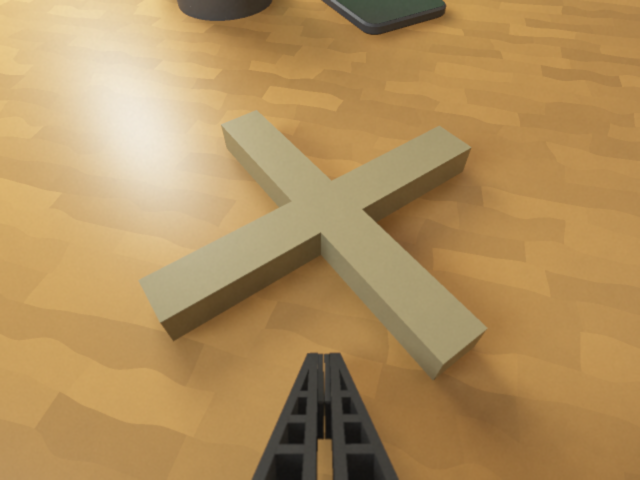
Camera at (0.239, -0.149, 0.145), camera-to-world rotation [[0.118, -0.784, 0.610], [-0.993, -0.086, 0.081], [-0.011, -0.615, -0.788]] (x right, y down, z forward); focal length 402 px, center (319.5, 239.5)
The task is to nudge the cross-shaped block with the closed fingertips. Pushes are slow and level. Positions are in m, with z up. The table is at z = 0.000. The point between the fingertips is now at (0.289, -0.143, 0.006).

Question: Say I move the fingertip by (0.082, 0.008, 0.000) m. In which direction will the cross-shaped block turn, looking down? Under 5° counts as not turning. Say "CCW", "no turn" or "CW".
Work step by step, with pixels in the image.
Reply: The push goes from (324, 369) to (327, 197).
In the image, it goes mostly up.
The center of mass is at (326, 217).
The push's line passes through the center of mass.
Pushing up, through the center of mass, slides it with almost no turn.
Answer: no turn

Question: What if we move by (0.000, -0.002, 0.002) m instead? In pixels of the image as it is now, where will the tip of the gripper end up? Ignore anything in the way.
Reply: (328, 368)
